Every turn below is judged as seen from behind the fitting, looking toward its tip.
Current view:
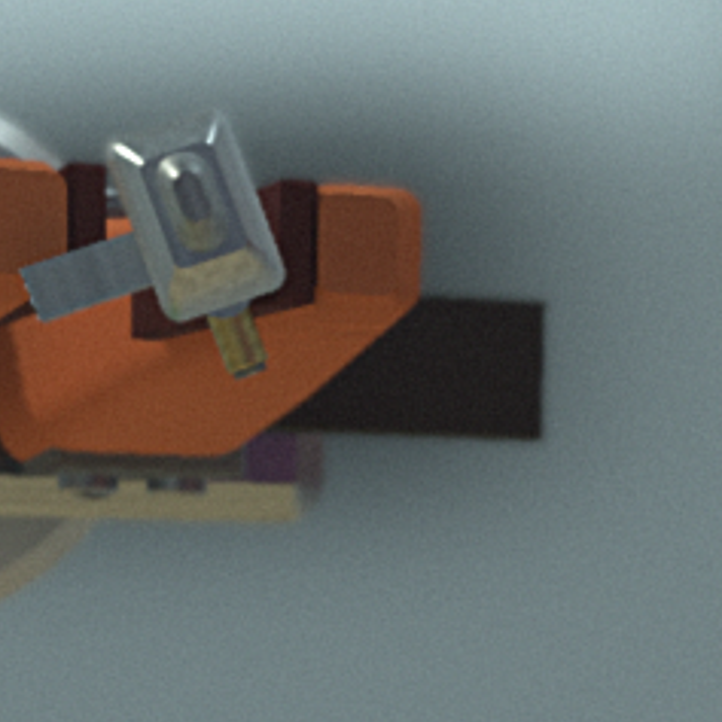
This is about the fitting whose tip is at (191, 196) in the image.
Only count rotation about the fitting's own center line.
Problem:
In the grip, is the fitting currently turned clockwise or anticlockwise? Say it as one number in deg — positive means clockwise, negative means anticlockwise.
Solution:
22

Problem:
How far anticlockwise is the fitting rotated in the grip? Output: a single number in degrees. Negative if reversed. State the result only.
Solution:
-22

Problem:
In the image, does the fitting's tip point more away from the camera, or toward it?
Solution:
Toward
